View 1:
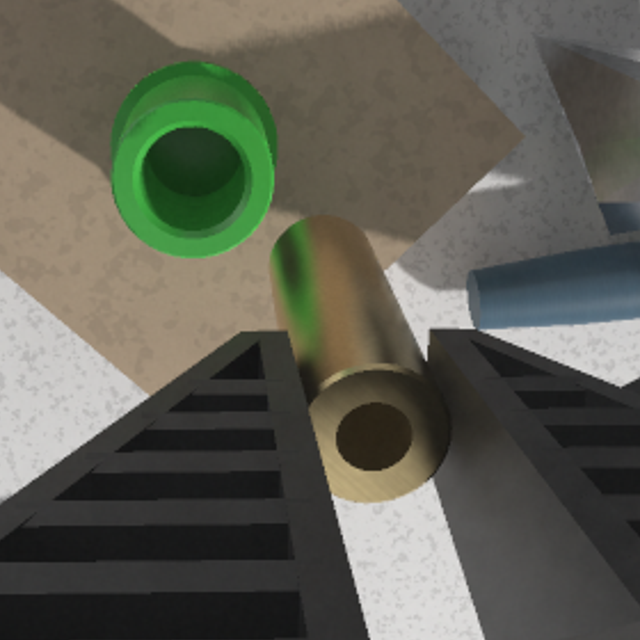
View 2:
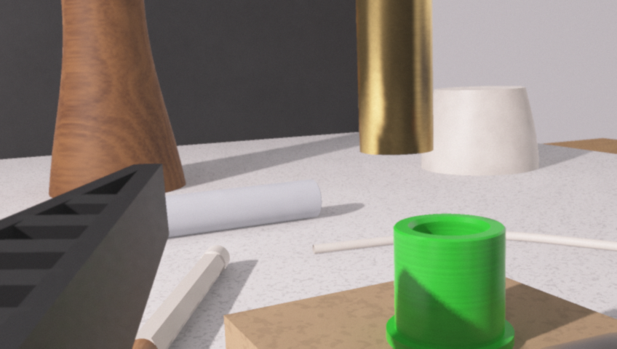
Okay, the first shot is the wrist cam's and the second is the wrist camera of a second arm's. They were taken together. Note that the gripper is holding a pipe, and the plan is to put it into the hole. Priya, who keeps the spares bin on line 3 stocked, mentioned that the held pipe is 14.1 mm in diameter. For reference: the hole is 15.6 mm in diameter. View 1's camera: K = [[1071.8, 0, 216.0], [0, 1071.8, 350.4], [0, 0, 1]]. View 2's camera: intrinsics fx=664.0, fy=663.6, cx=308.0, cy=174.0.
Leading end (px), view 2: (396, 150)
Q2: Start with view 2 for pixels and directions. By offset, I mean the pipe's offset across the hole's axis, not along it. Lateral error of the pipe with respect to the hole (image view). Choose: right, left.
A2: Left
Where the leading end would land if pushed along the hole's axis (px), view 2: (397, 244)
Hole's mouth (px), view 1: (192, 181)
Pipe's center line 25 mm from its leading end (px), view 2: (394, 16)
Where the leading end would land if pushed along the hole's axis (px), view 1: (309, 228)
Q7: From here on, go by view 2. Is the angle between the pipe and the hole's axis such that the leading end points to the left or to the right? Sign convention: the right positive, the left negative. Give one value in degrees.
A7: 0
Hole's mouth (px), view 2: (448, 225)
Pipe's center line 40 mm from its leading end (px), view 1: (360, 392)
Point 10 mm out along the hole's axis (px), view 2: (448, 179)
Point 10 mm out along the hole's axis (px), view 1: (191, 197)
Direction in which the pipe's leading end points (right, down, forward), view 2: [0.04, 0.99, 0.16]
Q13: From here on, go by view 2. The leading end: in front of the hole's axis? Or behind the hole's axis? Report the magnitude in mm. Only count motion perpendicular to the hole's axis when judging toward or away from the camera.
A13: In front, 15.6 mm
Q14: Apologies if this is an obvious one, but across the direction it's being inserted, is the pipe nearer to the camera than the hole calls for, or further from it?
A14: nearer
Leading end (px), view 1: (321, 266)
